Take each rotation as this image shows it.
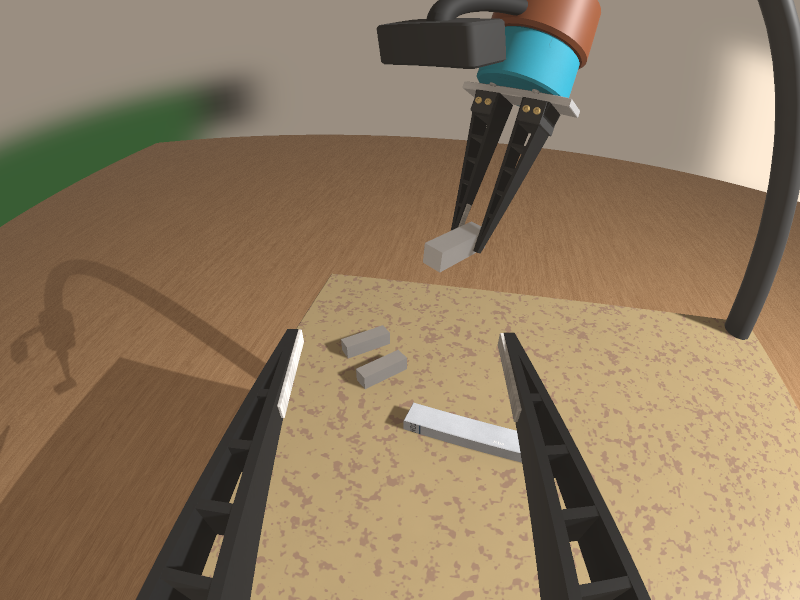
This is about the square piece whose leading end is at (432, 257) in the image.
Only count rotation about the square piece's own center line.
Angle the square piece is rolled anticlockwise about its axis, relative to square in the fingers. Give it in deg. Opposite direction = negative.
-6
